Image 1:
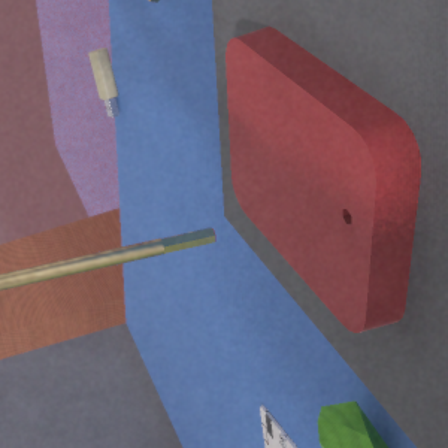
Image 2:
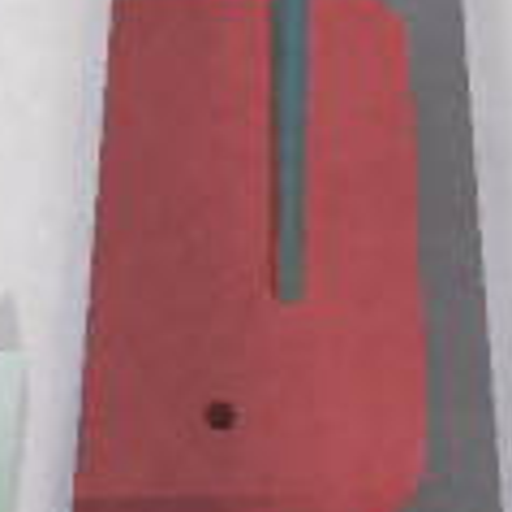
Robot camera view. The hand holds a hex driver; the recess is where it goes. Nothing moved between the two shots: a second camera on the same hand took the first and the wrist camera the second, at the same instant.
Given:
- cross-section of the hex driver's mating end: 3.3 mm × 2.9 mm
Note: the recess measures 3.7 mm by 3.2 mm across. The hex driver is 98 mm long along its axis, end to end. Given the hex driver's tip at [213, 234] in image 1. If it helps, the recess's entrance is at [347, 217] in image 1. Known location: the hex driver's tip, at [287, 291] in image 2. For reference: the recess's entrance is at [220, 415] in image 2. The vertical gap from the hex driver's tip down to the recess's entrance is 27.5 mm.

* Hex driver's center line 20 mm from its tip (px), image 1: [111, 257]
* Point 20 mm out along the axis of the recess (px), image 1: [246, 246]
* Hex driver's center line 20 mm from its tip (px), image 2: [287, 154]
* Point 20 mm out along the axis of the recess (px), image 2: [209, 311]
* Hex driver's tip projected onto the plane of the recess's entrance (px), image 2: [297, 437]
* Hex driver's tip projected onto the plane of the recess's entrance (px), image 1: [356, 191]

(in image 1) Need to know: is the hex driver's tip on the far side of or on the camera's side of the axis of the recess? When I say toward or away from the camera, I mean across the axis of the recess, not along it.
Camera's side

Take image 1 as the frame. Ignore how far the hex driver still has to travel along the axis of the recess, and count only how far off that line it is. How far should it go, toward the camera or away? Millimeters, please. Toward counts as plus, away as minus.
-7.1 mm

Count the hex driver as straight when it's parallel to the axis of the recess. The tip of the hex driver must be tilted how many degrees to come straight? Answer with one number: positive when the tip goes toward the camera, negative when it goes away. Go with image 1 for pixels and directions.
-2°

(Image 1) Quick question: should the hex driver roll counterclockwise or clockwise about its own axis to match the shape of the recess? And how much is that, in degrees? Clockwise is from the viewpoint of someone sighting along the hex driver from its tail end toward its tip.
Can't tell exactly from this view: probably between 22° clockwise and 11° counterclockwise. A closer look or another angle would help.

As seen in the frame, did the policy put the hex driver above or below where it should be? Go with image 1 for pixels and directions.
Above

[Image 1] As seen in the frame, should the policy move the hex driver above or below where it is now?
Below

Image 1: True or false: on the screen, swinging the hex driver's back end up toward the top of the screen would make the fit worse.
True

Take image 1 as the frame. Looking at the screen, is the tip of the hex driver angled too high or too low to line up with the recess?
Too low

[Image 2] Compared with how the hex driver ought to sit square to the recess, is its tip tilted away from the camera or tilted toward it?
Toward it

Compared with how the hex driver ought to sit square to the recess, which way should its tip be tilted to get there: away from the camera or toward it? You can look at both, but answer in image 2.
Away from the camera
